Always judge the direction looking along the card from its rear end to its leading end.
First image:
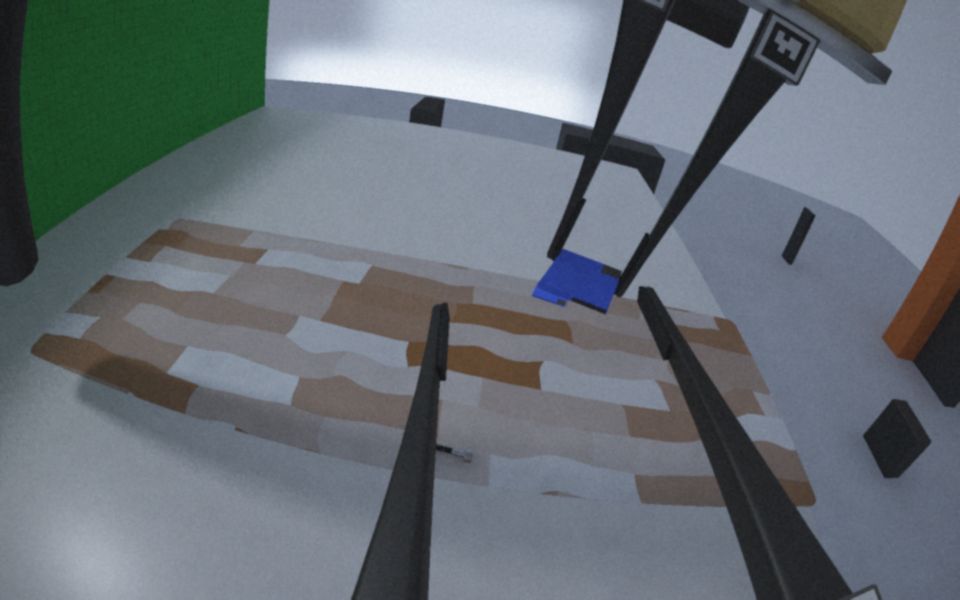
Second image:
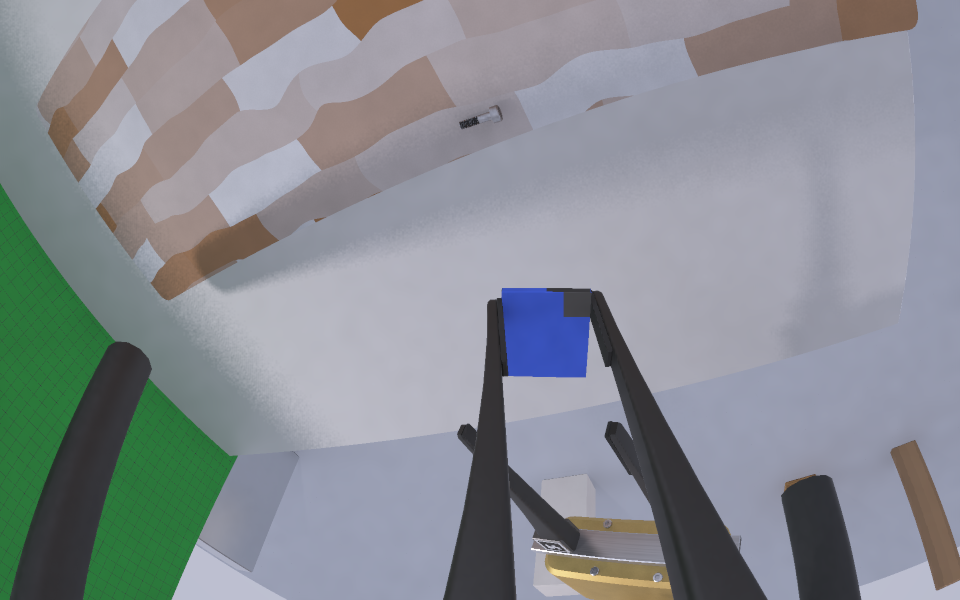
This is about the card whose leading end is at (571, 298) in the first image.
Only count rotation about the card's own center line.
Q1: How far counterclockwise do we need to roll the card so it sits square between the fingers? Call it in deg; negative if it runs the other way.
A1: 9
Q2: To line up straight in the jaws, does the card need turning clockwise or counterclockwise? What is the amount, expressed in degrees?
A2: counterclockwise, 9°
